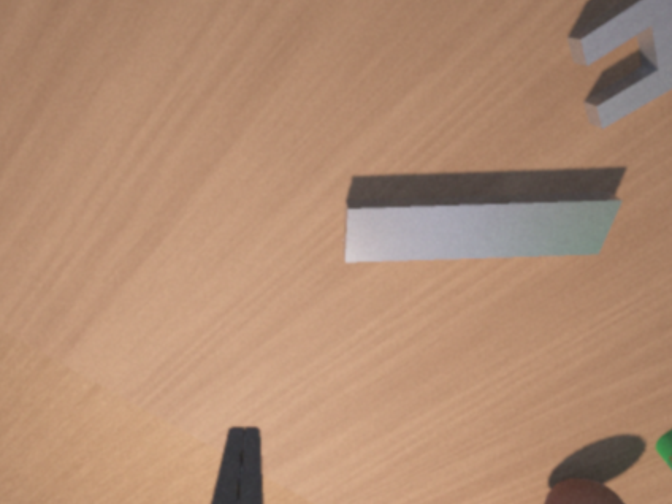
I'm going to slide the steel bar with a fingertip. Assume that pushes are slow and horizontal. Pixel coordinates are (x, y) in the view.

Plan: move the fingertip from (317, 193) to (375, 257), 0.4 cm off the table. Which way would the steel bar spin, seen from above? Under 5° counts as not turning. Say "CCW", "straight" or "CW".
CCW
